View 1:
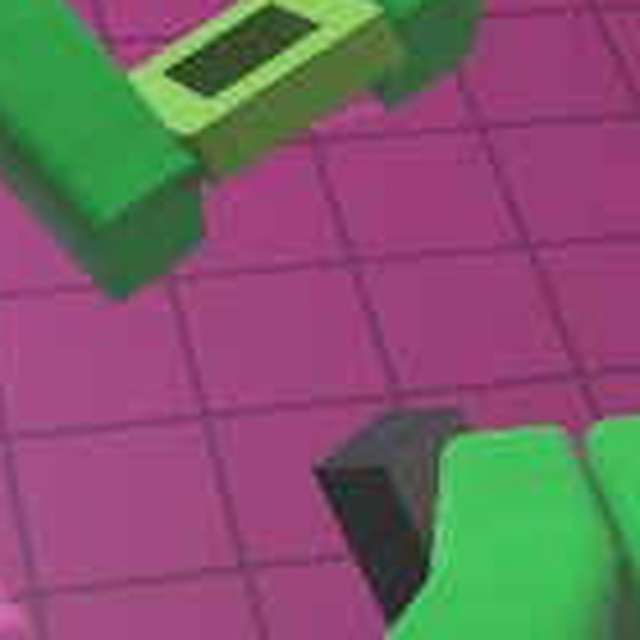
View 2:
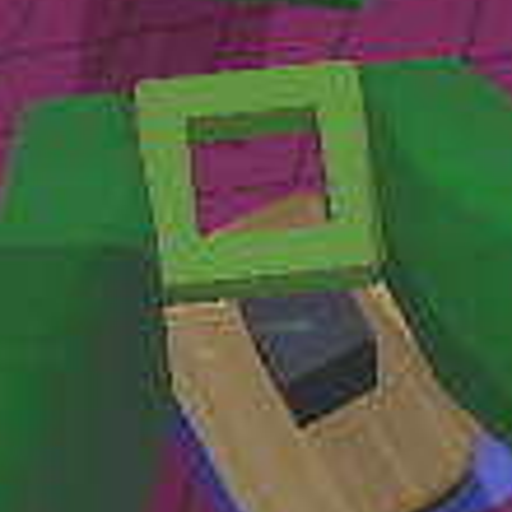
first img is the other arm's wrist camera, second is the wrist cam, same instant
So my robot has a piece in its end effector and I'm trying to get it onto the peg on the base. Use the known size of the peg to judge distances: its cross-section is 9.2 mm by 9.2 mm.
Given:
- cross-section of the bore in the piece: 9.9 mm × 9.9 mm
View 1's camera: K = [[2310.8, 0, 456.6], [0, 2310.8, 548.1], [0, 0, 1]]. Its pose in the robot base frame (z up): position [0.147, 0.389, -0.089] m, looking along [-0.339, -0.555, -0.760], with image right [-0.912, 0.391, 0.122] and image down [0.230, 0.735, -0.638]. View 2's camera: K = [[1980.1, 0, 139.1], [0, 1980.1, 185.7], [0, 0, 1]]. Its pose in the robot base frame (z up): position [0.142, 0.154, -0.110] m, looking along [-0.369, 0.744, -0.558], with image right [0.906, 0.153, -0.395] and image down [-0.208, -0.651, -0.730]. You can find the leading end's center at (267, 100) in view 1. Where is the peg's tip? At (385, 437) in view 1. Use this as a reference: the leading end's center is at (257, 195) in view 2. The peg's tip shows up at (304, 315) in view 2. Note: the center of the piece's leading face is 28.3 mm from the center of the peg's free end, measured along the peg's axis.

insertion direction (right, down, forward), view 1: [0.40, 0.84, 0.37]
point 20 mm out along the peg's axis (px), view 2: (294, 268)
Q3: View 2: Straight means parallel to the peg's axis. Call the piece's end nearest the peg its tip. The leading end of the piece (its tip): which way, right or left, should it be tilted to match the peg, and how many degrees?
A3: Right, 4°
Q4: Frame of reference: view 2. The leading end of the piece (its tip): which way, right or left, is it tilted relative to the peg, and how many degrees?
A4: Left, 4°
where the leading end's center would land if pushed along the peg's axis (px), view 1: (424, 434)
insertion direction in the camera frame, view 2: [0.12, 0.25, 0.96]
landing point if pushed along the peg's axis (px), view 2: (277, 273)
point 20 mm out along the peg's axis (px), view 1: (276, 210)
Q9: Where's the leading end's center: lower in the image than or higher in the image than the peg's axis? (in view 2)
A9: higher
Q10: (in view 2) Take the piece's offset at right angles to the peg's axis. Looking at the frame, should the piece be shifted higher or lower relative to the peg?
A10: Lower
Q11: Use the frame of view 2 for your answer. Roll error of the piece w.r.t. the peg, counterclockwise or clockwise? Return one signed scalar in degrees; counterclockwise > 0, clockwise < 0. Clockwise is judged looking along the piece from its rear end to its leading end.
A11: -22
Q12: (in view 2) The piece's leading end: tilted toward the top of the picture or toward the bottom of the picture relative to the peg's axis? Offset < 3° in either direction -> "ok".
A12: down
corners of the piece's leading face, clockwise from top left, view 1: (132, 137), (314, 19), (410, 61), (215, 190)
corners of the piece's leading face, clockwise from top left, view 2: (136, 108), (353, 86), (384, 286), (156, 309)
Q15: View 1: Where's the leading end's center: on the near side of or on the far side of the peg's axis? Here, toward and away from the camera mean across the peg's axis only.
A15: near side
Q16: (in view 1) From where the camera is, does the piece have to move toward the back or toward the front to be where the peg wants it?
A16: back
